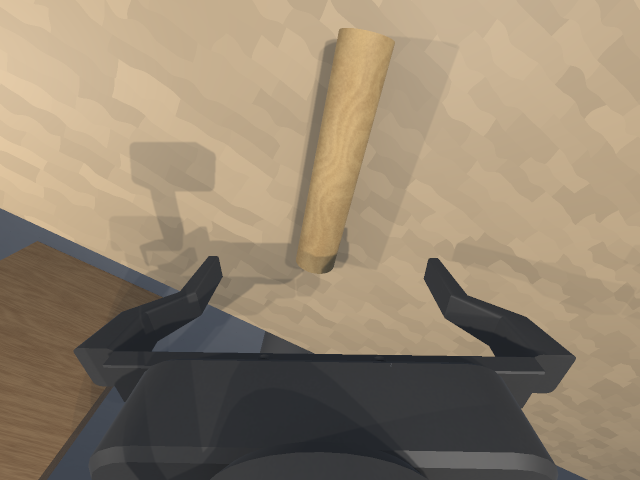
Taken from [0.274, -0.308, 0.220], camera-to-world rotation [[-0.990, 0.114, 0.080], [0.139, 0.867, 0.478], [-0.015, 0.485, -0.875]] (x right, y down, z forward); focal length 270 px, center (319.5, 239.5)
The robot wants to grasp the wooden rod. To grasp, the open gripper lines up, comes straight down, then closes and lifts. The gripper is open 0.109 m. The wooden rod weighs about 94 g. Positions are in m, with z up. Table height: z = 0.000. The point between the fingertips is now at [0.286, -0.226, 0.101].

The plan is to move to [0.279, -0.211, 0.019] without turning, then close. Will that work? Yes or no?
Yes

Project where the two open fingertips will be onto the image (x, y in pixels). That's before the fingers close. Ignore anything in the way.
[268, 224] and [400, 225]

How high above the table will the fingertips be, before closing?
0.019 m
